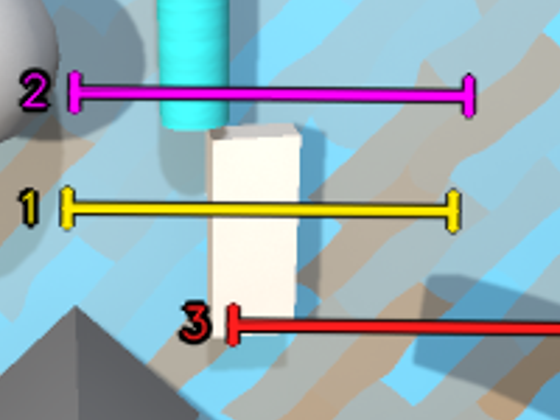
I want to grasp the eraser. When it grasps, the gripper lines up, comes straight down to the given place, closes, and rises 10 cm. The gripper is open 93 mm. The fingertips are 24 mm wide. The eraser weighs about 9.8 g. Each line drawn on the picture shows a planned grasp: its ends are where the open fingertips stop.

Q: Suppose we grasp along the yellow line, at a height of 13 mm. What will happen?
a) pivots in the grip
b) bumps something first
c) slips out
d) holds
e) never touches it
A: e
